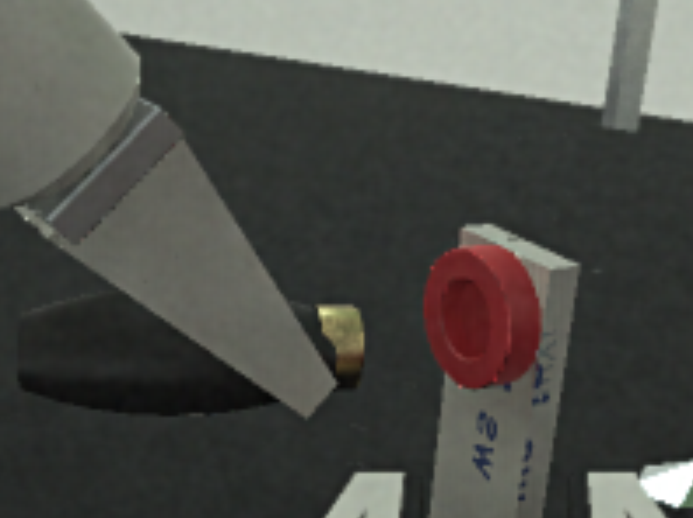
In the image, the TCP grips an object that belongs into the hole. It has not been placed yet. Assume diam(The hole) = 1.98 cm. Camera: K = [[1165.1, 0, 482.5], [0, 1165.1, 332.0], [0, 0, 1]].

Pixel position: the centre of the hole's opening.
[464, 319]

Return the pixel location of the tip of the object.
[355, 348]

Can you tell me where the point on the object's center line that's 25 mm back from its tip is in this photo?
[245, 349]

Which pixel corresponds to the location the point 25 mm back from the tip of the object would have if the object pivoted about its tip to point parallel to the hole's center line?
[257, 364]

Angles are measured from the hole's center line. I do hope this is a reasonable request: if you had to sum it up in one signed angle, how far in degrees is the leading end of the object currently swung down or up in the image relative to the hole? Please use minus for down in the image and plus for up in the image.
-9°

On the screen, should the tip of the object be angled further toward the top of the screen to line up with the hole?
Yes

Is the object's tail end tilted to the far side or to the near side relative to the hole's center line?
far side

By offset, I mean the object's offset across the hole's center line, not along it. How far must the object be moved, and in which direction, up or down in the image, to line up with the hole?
2.6 mm up

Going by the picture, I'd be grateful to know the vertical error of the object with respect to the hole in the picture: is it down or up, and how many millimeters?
Down, 2.6 mm
